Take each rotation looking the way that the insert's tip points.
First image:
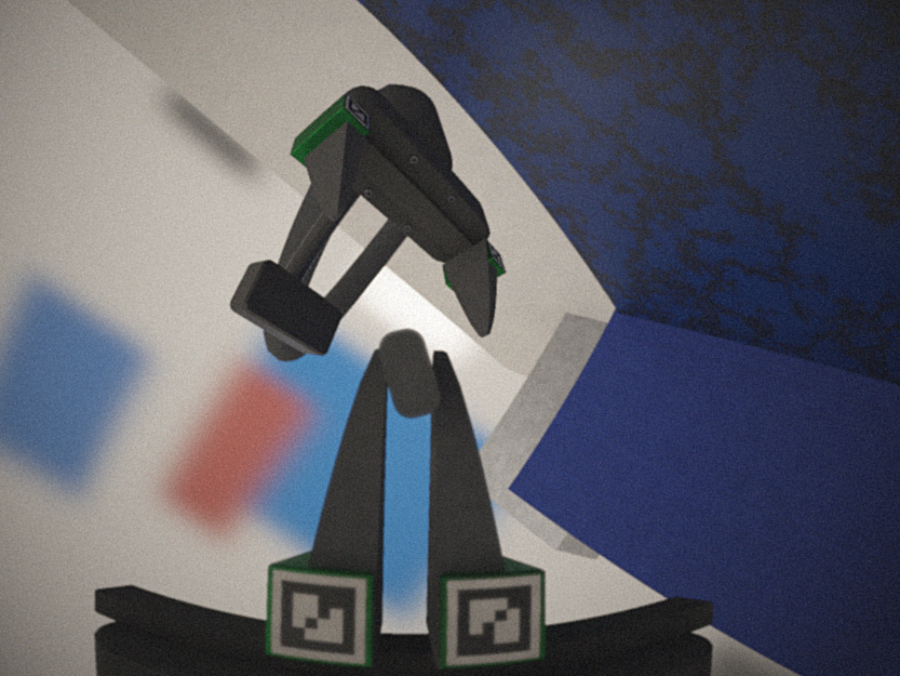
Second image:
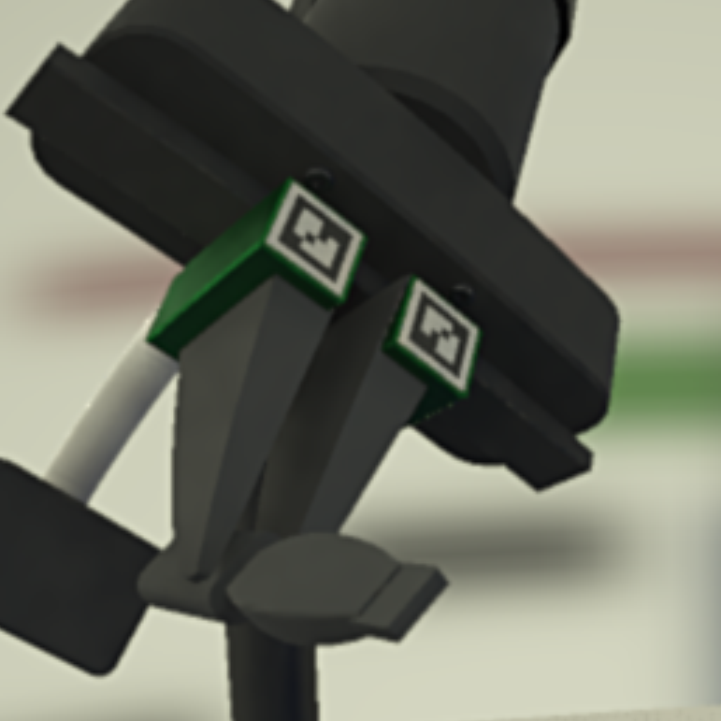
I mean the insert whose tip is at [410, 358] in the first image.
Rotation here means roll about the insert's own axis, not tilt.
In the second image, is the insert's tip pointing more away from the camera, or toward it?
Toward

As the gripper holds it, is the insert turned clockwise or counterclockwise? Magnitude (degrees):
17 degrees counterclockwise
